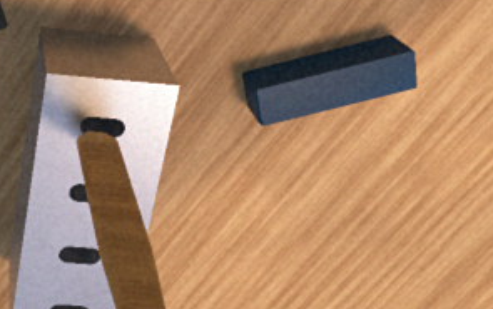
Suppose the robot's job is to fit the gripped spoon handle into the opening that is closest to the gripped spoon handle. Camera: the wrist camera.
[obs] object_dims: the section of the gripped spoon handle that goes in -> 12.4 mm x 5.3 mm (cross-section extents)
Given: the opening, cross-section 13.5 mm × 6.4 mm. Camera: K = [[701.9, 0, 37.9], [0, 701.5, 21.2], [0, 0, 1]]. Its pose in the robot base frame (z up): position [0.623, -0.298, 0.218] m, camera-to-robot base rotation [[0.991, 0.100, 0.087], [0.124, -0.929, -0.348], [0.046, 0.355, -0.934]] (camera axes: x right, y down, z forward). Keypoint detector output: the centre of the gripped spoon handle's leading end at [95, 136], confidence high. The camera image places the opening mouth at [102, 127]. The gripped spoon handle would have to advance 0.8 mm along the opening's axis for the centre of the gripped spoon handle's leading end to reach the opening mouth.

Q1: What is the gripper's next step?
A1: Turn the gripped spoon handle 2.2 degrees counterclockwise, as seen from its rear end. Shift the gripped spoon handle 2.6 mm right and 2.0 mm toward the camera. Then guide it straight in.
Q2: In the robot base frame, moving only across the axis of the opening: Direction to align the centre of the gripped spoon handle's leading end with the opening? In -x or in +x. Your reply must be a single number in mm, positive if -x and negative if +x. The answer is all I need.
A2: -1.7
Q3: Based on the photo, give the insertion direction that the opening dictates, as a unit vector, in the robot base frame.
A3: [0.00, 0.00, -1.00]
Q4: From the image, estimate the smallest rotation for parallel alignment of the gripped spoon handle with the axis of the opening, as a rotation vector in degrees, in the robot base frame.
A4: [0, 0, 0]
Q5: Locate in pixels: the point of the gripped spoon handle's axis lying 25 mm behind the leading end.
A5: [108, 184]
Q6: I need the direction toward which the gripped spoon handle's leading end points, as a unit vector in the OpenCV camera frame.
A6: [-0.06, -0.35, 0.94]
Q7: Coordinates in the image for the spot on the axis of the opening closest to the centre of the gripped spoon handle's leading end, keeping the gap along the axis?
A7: [103, 128]
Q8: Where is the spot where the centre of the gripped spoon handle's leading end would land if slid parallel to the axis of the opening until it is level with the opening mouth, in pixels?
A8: [95, 135]
